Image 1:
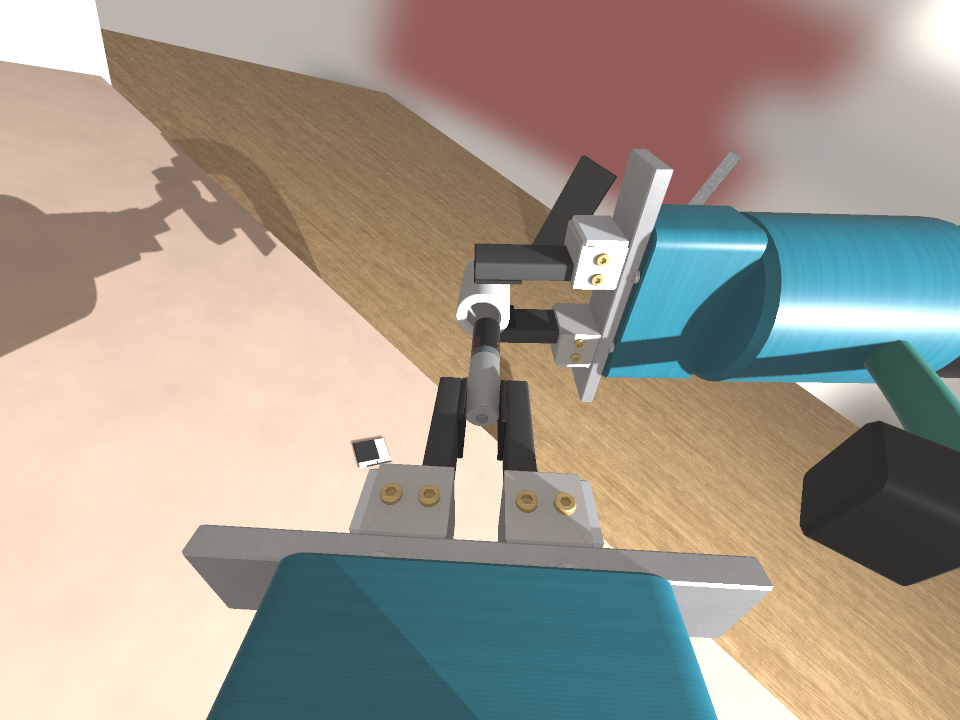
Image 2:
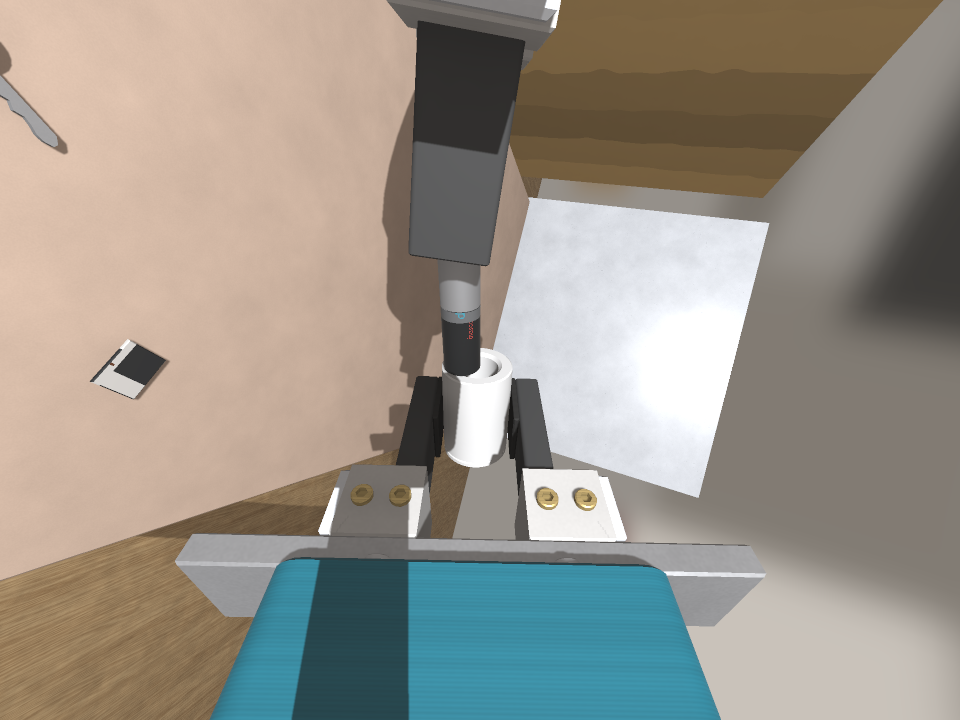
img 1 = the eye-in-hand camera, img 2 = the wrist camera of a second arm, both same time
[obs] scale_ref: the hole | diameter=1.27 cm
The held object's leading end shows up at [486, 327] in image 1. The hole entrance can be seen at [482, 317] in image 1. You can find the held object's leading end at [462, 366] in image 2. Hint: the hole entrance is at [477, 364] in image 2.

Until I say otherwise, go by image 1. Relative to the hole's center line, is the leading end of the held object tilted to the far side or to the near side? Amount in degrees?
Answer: Near side, 1.3 deg
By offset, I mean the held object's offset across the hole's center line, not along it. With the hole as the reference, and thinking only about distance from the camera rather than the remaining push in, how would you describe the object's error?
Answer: Further from the camera than the target
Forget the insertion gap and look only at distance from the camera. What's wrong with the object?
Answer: Too far from the camera.
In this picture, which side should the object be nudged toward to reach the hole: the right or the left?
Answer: It should be nudged toward the left.
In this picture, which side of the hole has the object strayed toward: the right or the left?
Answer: It has strayed toward the right.
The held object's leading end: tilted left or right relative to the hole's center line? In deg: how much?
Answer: Left, 1.5 deg
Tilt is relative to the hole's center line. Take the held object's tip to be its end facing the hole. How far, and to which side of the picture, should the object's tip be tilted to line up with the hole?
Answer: 1.5° to the right
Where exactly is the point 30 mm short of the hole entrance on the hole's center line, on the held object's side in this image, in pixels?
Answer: [476, 371]
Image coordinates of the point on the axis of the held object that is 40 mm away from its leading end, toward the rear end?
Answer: [482, 406]
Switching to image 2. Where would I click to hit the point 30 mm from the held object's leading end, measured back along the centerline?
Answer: [459, 265]
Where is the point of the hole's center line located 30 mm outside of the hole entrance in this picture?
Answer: [479, 264]
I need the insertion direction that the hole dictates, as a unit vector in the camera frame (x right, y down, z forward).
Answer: [-0.03, 0.85, 0.52]
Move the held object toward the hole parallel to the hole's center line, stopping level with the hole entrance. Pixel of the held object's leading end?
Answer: [462, 367]
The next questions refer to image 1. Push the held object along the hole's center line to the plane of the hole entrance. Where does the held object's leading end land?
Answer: [486, 326]
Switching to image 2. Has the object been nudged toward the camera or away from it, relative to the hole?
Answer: Toward it
